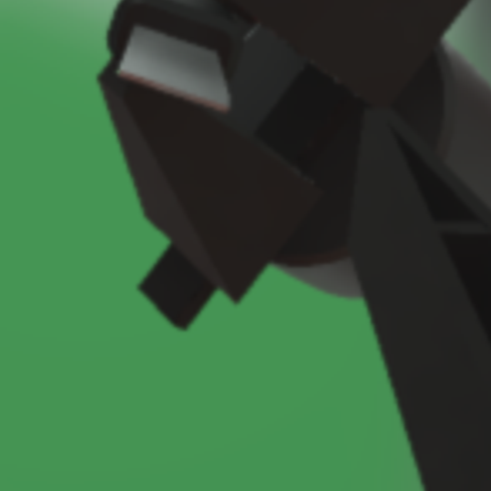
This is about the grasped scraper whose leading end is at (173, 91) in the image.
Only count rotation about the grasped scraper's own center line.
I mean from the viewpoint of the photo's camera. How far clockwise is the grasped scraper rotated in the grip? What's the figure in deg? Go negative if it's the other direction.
-17

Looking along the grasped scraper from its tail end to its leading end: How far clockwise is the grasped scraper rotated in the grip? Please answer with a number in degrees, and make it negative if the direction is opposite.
17
